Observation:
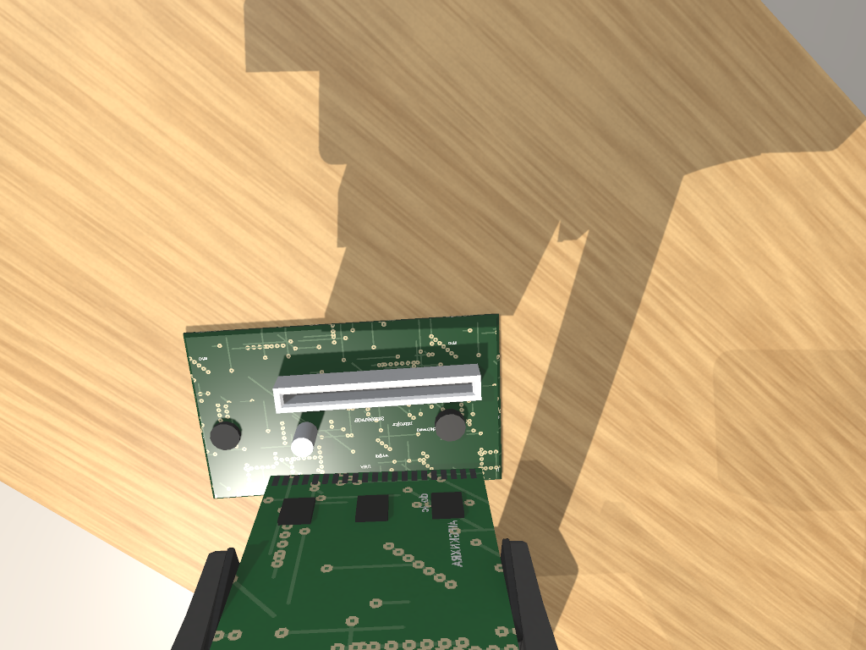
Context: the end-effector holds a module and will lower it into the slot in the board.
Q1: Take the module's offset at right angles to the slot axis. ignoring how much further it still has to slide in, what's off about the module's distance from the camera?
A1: it's too far

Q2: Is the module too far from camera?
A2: Yes

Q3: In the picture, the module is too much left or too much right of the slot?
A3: Too much right

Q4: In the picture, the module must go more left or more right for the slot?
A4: More left

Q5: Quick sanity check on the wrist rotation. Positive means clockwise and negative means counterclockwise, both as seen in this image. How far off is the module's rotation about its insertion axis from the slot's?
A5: 2°

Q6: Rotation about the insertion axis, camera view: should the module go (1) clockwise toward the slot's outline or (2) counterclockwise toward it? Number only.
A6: 2

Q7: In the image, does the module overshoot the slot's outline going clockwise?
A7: Yes.
